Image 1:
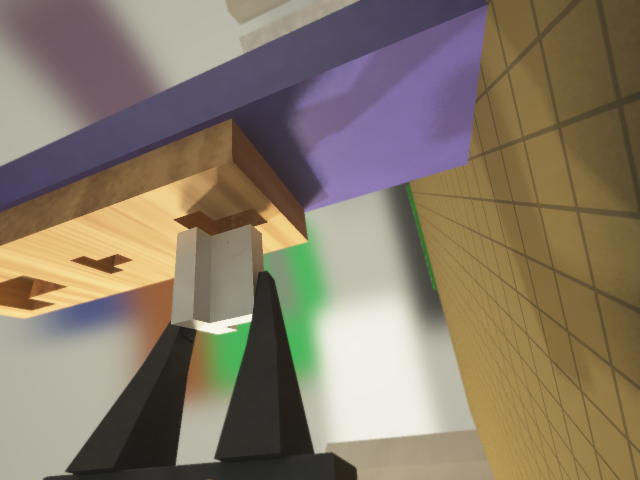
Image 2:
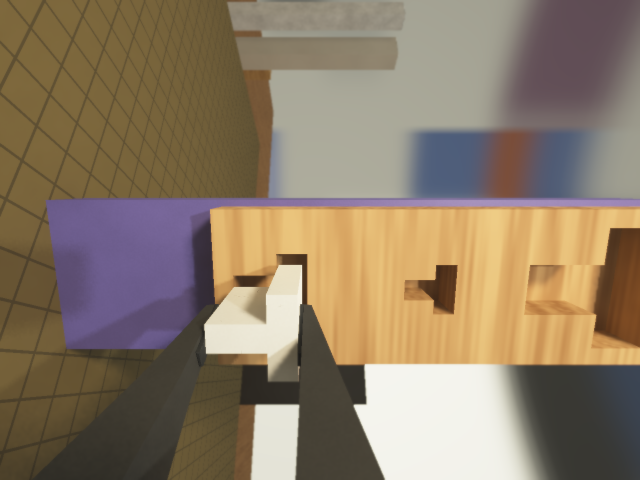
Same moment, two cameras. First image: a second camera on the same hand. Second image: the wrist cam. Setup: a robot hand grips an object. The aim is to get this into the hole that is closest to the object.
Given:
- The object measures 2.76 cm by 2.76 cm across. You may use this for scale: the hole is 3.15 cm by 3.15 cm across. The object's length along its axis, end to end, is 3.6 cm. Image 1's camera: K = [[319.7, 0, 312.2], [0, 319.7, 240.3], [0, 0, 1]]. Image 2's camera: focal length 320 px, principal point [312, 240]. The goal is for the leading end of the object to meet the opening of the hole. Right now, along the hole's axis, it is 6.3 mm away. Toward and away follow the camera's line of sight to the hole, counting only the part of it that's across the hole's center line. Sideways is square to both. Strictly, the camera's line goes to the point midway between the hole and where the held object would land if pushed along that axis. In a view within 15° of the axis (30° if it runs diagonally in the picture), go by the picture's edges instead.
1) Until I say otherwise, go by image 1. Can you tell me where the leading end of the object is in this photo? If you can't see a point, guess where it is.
[227, 237]
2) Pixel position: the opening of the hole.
[228, 225]
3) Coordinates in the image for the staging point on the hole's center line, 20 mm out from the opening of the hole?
[228, 268]
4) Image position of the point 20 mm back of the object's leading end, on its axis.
[227, 282]
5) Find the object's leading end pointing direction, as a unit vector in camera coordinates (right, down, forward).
[-0.12, -0.89, 0.44]
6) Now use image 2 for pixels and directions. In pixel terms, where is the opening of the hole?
[270, 290]
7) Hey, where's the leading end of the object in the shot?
[268, 297]
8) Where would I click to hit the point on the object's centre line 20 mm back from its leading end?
[260, 317]
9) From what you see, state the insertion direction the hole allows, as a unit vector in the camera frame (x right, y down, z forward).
[0.00, -0.17, 0.99]
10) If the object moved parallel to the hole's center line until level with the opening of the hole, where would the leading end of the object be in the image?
[270, 292]
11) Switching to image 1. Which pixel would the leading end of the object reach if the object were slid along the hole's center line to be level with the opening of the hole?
[227, 224]
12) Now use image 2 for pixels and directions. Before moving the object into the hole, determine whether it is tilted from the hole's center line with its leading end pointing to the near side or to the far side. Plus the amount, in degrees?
0 deg
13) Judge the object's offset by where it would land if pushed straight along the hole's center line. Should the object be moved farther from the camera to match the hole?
No
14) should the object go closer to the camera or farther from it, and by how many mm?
closer to the camera, 1 mm
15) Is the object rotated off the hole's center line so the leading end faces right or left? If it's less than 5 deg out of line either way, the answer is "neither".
neither
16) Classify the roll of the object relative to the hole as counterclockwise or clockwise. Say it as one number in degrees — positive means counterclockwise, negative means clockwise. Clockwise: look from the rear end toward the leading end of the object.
0
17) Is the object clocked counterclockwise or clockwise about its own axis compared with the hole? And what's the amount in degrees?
0 deg
